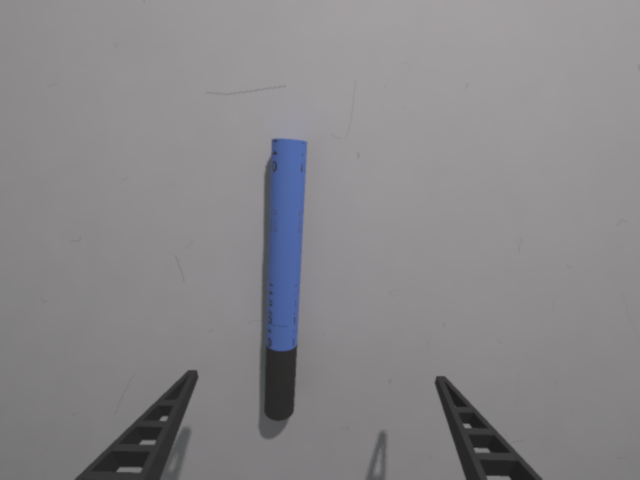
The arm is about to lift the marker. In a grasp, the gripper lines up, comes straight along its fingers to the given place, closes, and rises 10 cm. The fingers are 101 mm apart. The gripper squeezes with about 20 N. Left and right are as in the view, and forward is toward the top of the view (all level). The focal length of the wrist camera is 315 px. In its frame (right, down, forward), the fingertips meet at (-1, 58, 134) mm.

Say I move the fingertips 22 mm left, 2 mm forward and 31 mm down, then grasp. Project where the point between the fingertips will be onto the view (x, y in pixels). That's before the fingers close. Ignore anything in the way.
(275, 334)

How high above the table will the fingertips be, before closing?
6 mm

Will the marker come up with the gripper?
Yes

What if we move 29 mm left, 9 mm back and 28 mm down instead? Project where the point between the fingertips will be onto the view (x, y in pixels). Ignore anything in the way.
(261, 357)

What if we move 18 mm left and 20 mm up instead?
(264, 411)
